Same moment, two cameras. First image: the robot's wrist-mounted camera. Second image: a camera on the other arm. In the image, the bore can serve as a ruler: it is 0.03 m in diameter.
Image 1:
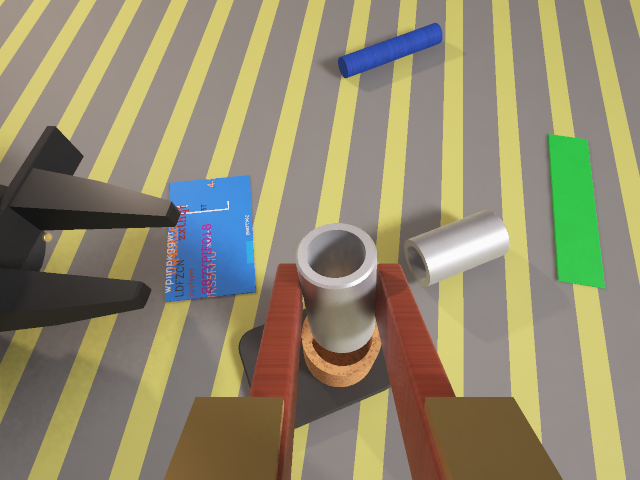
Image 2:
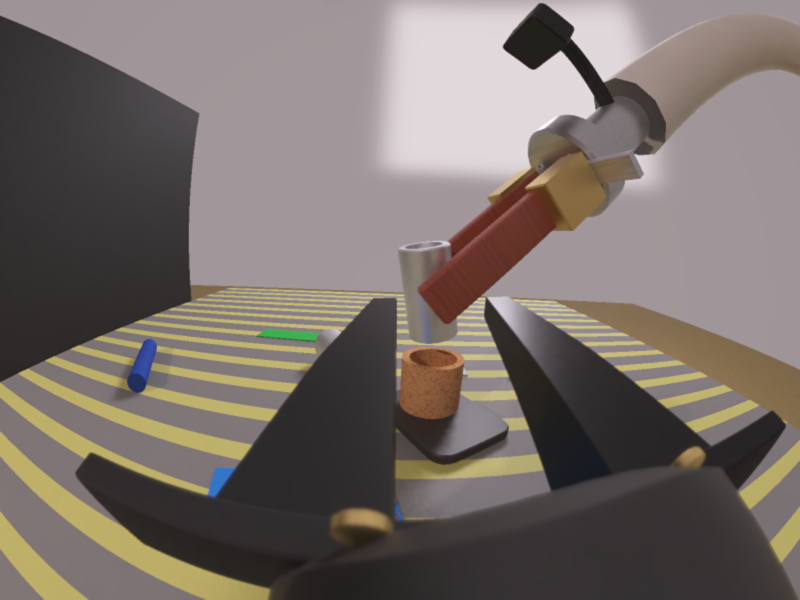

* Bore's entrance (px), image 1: (341, 334)
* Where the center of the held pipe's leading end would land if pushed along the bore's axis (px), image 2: (431, 357)
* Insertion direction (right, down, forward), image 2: [-0.04, 0.98, 0.20]

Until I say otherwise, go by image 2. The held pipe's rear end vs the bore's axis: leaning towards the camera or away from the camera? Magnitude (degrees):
Towards, 8°

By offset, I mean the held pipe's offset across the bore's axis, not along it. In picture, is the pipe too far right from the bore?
No
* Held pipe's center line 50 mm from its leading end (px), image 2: (424, 250)
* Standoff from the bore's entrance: 16 mm
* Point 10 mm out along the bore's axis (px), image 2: (434, 342)
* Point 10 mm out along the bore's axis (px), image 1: (342, 328)
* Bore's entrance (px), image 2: (433, 357)

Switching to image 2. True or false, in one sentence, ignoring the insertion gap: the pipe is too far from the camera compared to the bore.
False, it is not too far from the camera.
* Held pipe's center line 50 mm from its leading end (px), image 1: (336, 257)
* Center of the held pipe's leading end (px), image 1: (342, 322)
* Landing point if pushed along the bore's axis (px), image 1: (340, 332)
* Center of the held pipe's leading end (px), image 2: (433, 332)

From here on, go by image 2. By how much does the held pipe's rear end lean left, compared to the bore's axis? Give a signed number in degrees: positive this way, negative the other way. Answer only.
9

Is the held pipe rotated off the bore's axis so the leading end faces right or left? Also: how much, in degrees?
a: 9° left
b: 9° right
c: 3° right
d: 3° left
b

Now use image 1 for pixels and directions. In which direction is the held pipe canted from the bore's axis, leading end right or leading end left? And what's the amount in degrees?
Right, 7°

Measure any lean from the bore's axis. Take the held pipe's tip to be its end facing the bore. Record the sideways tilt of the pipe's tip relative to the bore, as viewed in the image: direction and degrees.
Right, 7°
